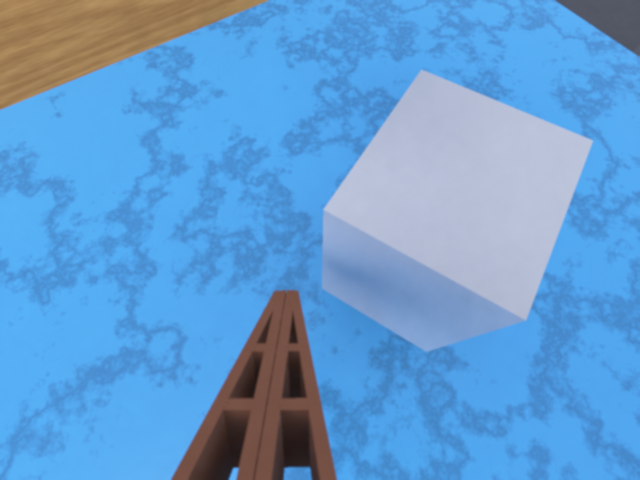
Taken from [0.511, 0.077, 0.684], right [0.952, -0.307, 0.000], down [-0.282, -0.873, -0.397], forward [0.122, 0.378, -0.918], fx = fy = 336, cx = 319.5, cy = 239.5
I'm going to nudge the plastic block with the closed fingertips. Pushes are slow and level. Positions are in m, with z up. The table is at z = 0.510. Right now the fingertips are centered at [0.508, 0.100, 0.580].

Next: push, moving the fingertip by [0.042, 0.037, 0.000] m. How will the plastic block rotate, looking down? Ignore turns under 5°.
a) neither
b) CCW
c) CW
c
